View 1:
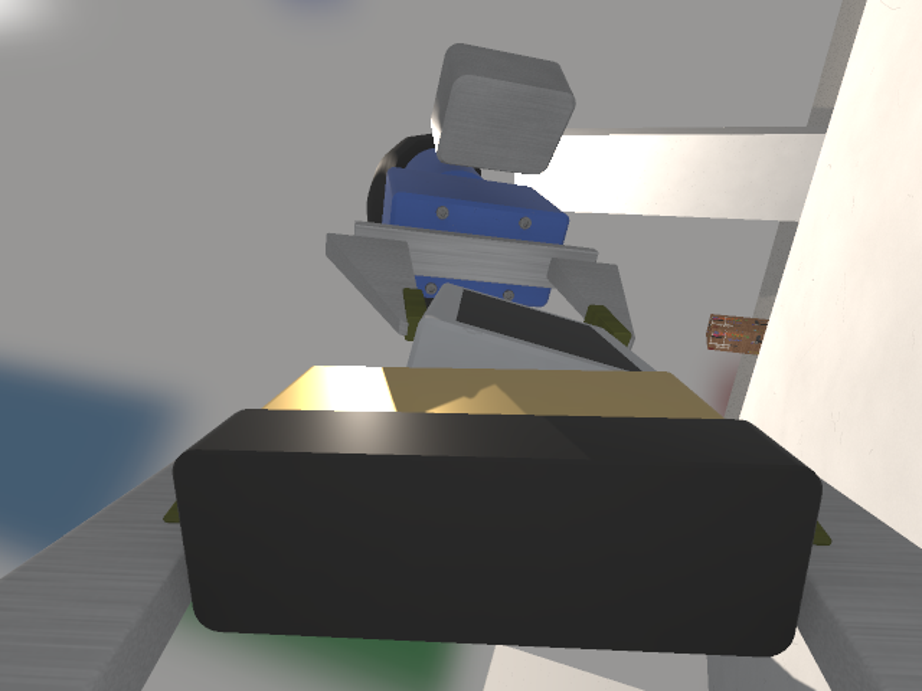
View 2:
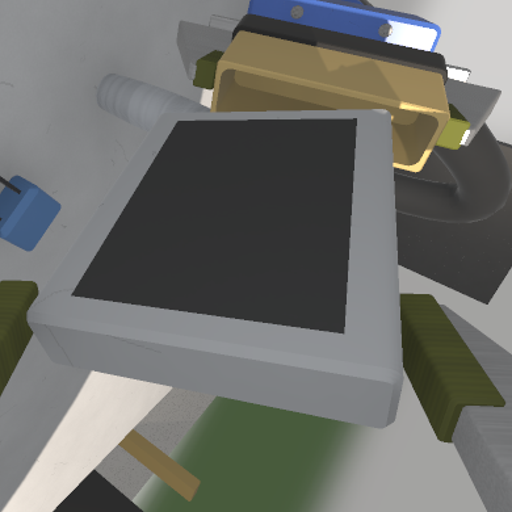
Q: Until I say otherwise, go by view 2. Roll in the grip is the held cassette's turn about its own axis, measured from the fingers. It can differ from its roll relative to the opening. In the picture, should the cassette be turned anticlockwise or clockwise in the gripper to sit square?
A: clockwise
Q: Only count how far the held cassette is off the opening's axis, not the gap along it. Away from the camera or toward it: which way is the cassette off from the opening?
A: toward
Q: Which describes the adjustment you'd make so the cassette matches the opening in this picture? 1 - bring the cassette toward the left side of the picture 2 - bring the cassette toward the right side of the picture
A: 2
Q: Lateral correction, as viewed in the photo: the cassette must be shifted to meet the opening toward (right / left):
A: Right
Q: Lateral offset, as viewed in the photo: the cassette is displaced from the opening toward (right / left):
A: Left
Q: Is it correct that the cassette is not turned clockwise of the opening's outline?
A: Yes
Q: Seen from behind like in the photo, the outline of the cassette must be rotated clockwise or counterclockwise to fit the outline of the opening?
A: clockwise
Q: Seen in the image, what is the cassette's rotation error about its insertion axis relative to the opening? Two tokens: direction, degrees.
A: anticlockwise 16.0
